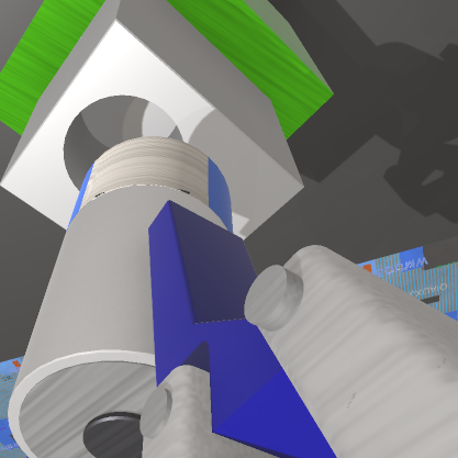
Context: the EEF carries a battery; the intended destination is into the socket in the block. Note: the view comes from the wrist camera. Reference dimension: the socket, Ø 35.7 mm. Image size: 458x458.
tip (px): (154, 208)
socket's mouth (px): (123, 157)
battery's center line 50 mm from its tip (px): (132, 377)
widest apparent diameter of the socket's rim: 122 px
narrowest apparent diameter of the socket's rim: 115 px
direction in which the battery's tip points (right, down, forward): [0.10, -0.68, 0.73]
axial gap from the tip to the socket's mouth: 45.5 mm
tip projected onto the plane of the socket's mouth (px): (156, 125)
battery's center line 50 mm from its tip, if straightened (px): (149, 377)
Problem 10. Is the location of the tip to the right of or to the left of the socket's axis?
right
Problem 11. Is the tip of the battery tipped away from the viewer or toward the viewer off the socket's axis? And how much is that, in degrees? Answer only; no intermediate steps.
0°
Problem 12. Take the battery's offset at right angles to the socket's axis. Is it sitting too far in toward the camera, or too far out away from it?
Too far in toward the camera
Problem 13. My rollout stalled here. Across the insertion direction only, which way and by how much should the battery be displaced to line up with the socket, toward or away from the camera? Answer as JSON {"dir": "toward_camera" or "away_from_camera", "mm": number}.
{"dir": "away_from_camera", "mm": 10.2}
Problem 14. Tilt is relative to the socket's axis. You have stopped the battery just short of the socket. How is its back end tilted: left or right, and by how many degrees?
Left, 3°
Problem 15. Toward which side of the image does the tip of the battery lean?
Right
